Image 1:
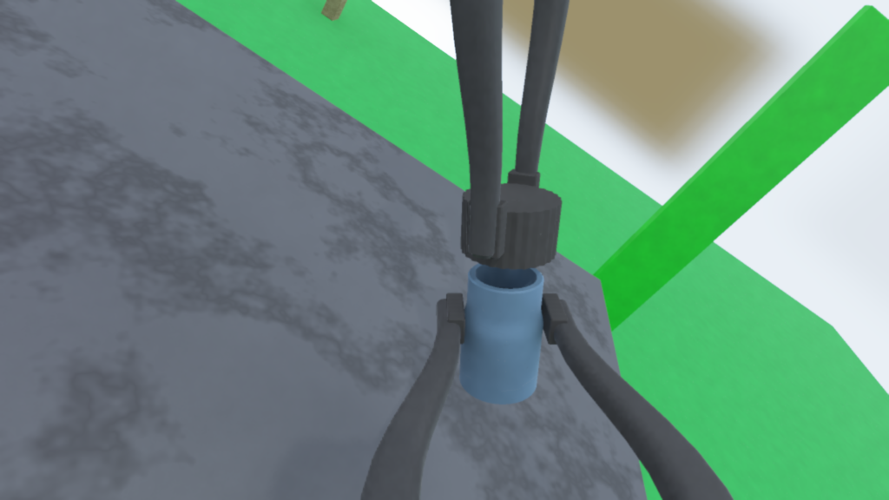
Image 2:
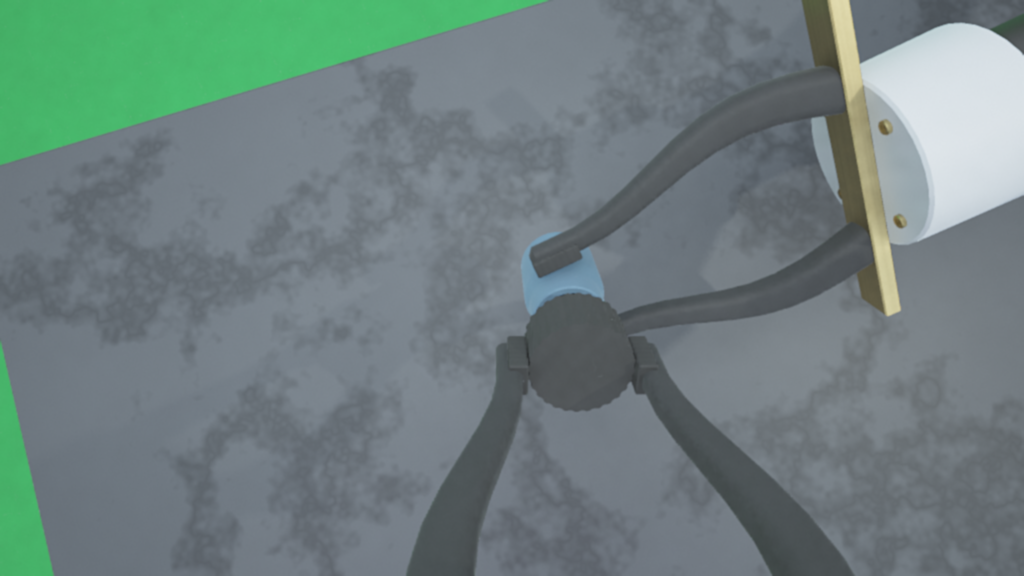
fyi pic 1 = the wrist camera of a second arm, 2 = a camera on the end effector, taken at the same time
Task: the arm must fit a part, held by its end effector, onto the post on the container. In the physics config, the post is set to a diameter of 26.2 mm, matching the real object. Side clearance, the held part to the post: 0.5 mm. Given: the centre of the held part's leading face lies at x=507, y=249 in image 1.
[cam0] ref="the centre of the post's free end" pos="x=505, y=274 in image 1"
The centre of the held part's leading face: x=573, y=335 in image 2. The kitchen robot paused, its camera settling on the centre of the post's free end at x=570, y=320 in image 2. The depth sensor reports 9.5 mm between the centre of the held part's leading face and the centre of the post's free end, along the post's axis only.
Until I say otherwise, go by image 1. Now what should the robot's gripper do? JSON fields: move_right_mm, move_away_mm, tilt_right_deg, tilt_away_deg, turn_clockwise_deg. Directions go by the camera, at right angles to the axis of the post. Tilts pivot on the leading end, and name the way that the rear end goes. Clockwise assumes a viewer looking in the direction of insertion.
{"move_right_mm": 0.0, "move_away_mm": 0.0, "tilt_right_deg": 0, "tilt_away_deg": 0, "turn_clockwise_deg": 0}
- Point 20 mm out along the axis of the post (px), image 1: x=510, y=220
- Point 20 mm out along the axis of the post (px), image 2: x=578, y=354
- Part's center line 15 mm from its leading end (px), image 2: x=580, y=362
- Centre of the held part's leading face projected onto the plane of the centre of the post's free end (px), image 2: x=570, y=320
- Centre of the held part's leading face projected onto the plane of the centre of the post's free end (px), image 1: x=505, y=274
